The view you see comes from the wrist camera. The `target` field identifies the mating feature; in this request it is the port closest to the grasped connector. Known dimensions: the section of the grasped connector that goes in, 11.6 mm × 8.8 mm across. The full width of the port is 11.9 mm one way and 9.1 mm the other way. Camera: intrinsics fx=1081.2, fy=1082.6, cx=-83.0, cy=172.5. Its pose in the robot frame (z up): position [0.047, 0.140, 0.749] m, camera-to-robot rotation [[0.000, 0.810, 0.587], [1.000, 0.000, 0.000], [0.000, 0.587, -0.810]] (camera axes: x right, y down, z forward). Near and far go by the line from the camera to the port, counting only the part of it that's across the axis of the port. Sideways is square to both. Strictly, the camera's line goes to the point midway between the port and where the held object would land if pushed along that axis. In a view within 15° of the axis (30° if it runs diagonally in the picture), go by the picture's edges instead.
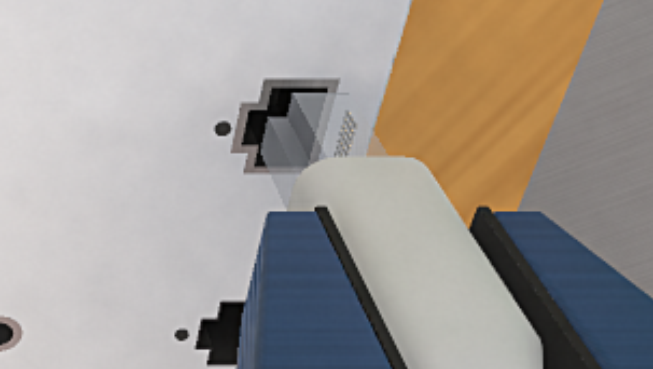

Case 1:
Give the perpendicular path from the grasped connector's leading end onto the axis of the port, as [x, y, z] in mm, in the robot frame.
[3.5, 0.2, 0.0]
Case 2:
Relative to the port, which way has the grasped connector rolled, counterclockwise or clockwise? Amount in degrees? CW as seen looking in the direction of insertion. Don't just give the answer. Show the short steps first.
Across its tip, its midline runs from [273, 133] to [347, 133]
Matched to the port, that would run from [273, 133] to [347, 133]
So it's rolled about 0°
=> 0 degrees
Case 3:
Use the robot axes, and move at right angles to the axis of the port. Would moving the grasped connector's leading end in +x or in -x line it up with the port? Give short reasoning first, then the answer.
Move right ≈ -1.8 mm, along [-0.54, 0.84, 0.00]
Move away from the camera ≈ 3.1 mm, along [0.84, 0.54, 0.00]
x: -1.8 × -0.54 + 3.1 × 0.84 = 3.6 mm
=> +x
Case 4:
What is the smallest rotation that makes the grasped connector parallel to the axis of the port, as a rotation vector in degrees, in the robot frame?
[0, 0, 0]
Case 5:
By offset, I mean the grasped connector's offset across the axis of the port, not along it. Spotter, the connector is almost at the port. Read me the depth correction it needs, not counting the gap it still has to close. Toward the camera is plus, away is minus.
-3.1 mm
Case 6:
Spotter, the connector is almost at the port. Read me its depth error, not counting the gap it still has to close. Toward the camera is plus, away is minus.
+3.1 mm
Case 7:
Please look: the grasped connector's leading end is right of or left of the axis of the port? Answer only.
right
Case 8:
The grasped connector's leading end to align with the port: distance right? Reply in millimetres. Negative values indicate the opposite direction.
-1.8
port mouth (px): [290, 127]
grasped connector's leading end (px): [310, 133]
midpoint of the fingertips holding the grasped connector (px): [383, 260]
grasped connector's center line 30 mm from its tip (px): [401, 307]
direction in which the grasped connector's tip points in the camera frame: [0.00, -0.59, 0.81]
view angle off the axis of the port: 38 degrees
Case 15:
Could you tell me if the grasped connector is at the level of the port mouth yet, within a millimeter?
no
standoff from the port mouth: 6.6 mm
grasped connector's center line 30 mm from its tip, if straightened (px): [401, 307]
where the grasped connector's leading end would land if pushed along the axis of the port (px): [294, 104]
